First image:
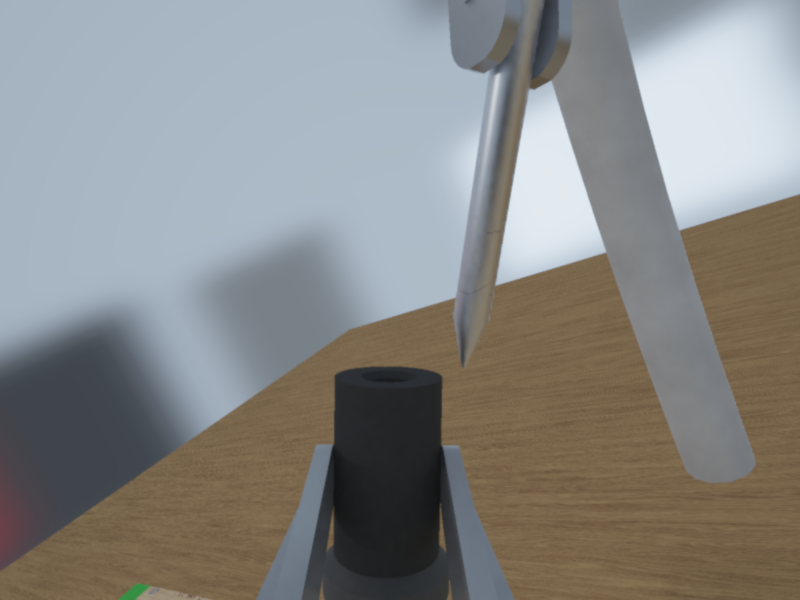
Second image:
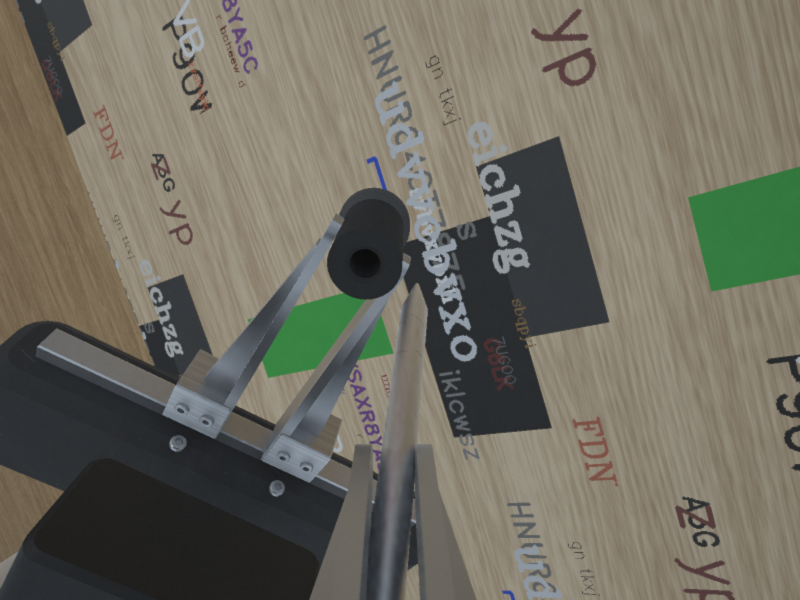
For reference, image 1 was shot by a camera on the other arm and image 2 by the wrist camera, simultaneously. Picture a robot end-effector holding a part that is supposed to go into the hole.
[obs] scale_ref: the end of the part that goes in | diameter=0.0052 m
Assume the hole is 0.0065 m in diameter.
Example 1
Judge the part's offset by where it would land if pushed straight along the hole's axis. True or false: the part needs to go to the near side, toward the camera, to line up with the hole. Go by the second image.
True
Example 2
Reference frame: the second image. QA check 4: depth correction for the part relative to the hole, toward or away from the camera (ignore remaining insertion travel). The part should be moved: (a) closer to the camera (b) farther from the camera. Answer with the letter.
a
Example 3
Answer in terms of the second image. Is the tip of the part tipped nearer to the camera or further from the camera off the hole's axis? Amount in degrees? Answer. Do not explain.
17° nearer
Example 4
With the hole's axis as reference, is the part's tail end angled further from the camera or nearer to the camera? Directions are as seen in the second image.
further
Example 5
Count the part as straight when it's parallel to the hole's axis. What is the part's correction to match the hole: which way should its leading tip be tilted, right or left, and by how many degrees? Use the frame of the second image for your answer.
Left, 3 degrees
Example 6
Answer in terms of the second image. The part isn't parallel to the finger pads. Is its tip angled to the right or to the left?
right
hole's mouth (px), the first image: (388, 376)
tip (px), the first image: (463, 366)
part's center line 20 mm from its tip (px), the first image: (484, 235)
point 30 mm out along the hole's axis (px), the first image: (391, 166)
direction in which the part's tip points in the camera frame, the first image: [-0.10, 0.94, 0.33]
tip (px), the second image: (416, 284)
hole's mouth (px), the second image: (364, 265)
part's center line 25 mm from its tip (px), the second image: (407, 377)
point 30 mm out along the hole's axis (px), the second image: (348, 334)
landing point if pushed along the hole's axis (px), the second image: (416, 282)
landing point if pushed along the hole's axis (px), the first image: (463, 373)
